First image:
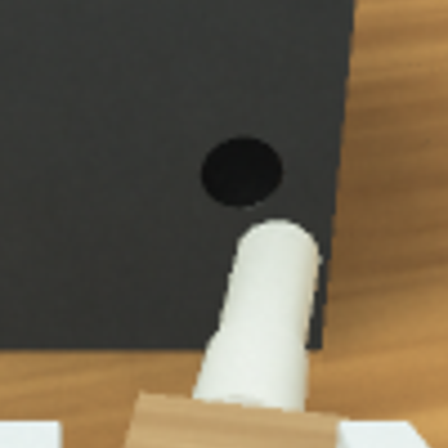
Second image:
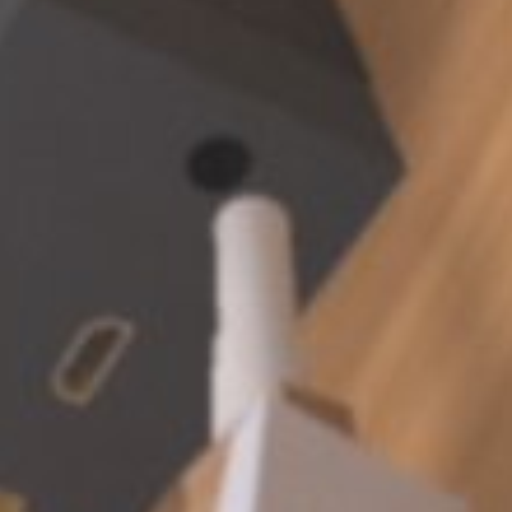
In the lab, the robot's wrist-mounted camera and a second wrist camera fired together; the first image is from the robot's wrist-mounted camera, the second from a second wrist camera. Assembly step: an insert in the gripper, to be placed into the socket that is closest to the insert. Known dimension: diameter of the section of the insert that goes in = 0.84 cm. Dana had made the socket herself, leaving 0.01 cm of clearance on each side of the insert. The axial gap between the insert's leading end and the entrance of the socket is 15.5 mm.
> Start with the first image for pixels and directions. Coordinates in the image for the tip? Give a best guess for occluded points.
(278, 255)
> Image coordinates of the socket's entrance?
(241, 173)
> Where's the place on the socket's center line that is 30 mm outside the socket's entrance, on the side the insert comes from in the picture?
(265, 330)
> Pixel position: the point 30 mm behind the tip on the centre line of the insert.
(243, 428)
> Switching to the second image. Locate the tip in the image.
(252, 221)
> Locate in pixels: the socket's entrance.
(219, 165)
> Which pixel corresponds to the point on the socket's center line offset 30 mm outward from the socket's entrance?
(255, 311)
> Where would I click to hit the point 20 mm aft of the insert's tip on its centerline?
(260, 351)
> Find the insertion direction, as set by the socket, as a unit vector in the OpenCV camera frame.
[-0.27, -0.48, 0.84]
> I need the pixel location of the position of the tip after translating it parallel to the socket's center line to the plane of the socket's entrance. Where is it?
(234, 152)
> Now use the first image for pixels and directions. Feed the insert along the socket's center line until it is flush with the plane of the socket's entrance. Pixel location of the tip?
(265, 178)
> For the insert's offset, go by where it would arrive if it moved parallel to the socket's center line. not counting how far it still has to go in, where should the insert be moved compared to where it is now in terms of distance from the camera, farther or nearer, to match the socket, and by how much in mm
nearer, 1 mm
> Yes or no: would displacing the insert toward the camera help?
Yes
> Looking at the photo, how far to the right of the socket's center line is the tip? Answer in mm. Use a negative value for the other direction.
+2
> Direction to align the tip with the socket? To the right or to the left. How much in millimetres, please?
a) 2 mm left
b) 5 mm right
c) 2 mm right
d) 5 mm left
a
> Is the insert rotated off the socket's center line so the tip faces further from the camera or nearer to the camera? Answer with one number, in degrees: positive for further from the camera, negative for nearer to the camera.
+3
